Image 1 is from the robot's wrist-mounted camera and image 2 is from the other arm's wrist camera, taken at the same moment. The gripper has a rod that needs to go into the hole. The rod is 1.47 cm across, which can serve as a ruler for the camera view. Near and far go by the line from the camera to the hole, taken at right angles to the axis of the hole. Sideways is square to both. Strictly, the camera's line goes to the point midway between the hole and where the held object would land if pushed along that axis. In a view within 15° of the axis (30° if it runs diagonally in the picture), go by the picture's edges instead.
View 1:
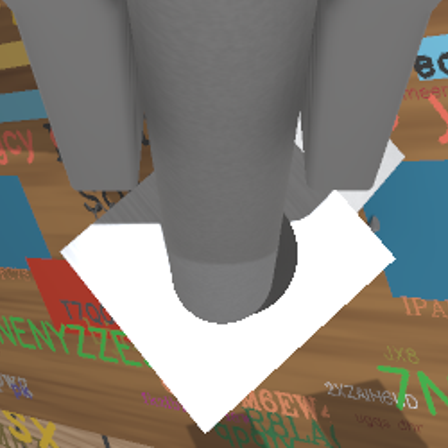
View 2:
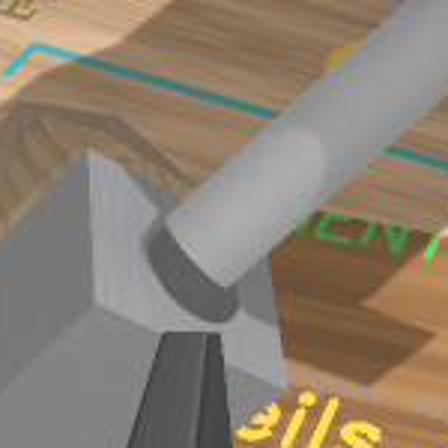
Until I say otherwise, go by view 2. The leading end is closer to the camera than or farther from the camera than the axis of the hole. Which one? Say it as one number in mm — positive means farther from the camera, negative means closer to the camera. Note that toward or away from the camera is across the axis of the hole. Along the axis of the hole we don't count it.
-2.2
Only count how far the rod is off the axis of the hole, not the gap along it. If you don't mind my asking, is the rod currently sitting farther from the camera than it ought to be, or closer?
closer
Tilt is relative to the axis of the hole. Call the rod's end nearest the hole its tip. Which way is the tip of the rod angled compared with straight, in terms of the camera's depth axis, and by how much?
Toward the camera, 22.1°
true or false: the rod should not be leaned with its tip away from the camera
false
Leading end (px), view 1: (222, 272)
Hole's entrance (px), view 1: (236, 252)
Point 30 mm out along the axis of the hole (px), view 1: (245, 270)
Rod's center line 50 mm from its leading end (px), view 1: (222, 113)
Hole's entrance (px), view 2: (194, 275)
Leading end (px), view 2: (196, 252)
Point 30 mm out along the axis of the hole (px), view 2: (319, 162)
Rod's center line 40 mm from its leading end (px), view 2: (388, 82)
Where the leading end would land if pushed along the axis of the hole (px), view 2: (178, 269)
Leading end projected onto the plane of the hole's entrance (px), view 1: (221, 269)
